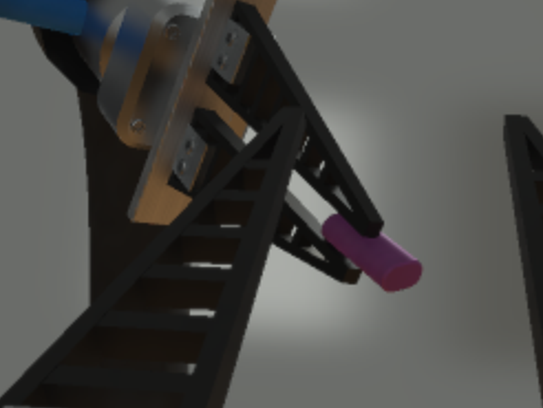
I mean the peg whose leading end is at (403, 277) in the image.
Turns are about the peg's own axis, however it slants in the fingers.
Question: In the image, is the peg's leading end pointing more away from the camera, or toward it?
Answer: toward

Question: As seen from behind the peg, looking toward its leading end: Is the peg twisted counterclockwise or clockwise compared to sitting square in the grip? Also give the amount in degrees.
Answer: 18° clockwise

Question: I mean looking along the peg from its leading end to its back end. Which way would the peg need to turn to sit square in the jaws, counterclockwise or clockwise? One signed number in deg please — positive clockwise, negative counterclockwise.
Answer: 18

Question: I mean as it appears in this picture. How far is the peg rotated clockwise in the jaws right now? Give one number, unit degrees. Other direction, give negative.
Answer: -18
